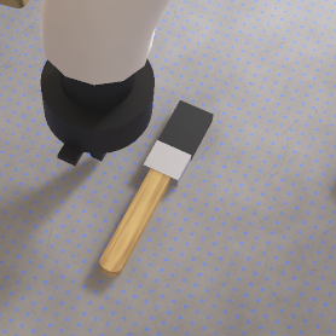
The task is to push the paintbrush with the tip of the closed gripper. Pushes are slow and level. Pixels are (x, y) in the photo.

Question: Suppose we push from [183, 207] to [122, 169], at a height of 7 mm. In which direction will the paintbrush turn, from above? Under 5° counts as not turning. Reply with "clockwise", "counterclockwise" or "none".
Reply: clockwise

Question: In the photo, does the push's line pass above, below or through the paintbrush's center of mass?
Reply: Below it

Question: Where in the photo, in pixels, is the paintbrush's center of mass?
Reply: [158, 178]
